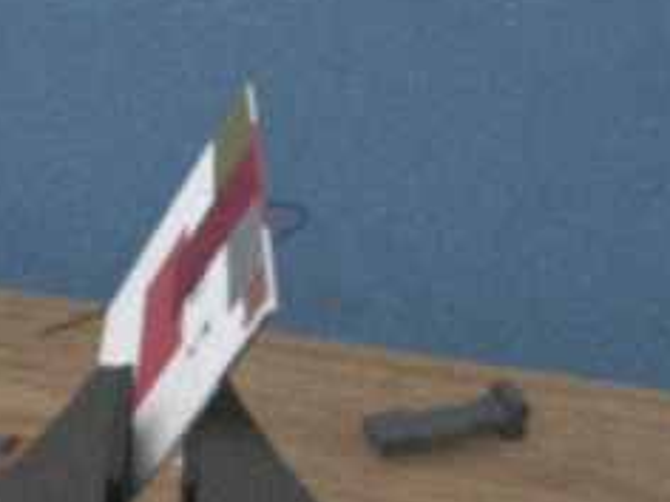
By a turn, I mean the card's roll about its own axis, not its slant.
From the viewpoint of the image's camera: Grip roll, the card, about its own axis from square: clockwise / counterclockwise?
Clockwise

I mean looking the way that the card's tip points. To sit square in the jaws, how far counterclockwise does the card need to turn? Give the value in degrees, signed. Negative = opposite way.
28
